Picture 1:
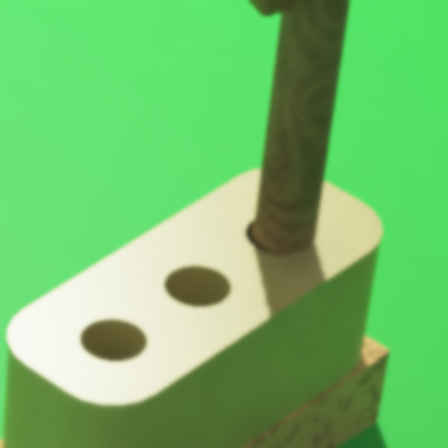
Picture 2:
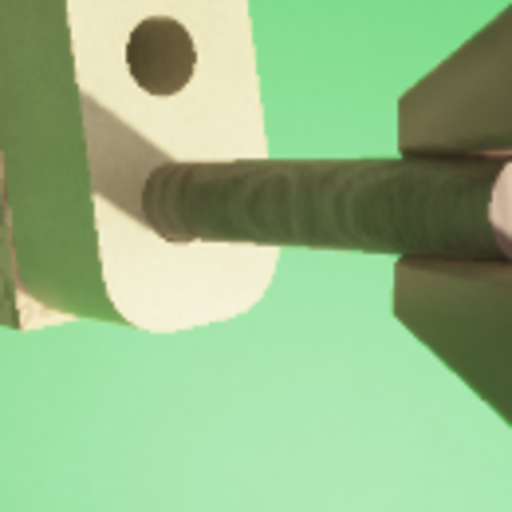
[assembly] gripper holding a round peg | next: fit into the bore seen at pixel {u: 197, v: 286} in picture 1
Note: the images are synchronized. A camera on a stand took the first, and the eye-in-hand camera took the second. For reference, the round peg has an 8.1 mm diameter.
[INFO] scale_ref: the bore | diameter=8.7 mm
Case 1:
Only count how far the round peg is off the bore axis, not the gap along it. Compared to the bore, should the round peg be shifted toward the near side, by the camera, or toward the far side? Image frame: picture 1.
Toward the near side, 11 mm.
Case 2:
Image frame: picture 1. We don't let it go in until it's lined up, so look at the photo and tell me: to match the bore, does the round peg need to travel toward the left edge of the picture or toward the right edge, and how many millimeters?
Toward the left edge, 10 mm
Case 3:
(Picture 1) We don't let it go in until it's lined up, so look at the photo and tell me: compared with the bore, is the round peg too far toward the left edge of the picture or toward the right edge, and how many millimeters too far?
Toward the right edge, 10 mm
